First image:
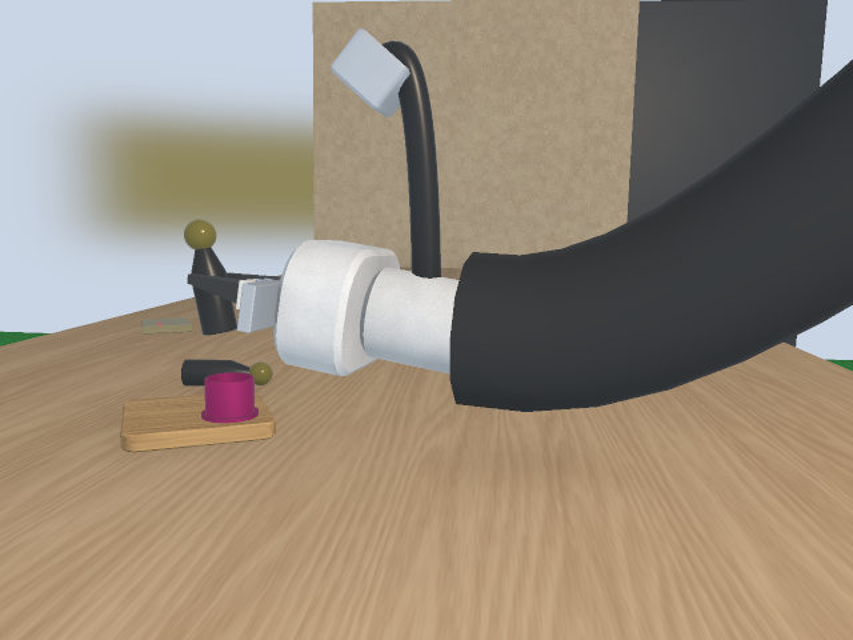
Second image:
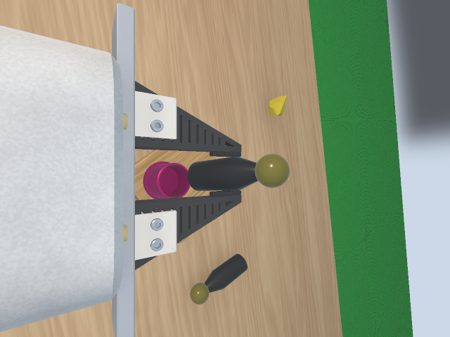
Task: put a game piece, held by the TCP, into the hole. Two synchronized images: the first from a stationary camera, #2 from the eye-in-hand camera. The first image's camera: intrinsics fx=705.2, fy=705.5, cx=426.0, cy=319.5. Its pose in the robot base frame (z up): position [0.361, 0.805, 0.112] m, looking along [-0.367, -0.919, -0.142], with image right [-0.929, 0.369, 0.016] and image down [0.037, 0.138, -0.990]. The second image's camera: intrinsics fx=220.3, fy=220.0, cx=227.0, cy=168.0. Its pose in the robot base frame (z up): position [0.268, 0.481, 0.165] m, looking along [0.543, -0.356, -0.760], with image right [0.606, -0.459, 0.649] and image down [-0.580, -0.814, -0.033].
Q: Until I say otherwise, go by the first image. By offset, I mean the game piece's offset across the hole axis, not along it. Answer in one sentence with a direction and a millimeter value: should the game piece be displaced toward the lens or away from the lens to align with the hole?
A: It should be displaced 1.2 mm away from the lens.

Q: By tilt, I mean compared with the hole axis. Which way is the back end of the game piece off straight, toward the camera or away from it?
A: Away from the camera, by 3°.

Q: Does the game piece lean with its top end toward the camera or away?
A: away
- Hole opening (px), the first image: (229, 377)
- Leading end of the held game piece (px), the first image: (220, 331)
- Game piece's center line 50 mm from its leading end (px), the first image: (200, 234)
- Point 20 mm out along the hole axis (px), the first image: (228, 339)
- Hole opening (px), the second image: (175, 181)
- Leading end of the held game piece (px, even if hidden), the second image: (198, 176)
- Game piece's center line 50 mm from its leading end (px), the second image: (273, 170)
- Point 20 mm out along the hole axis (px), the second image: (190, 181)
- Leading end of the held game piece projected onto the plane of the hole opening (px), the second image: (178, 176)
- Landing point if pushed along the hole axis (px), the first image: (221, 378)
